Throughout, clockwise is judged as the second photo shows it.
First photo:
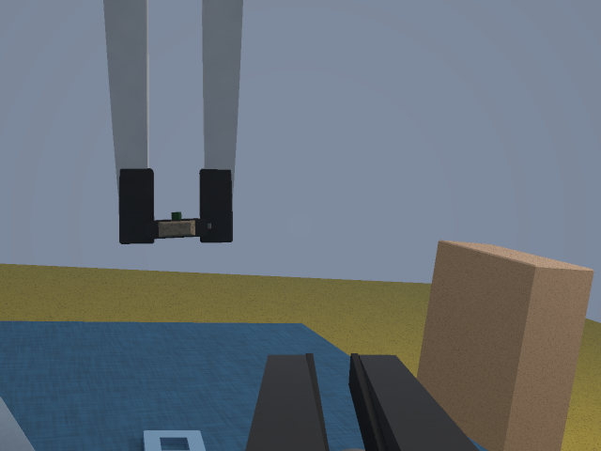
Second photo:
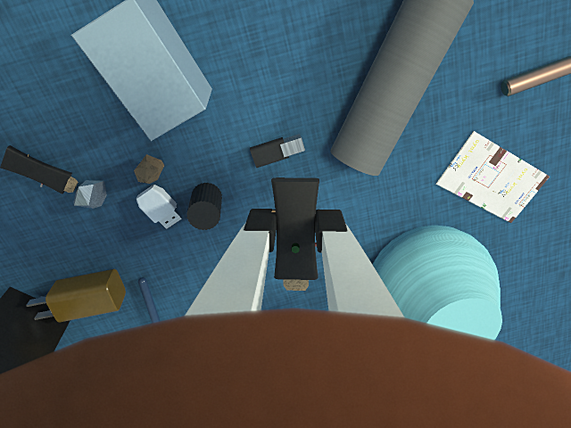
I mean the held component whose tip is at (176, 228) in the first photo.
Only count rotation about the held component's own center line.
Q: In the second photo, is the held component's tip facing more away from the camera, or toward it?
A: Away
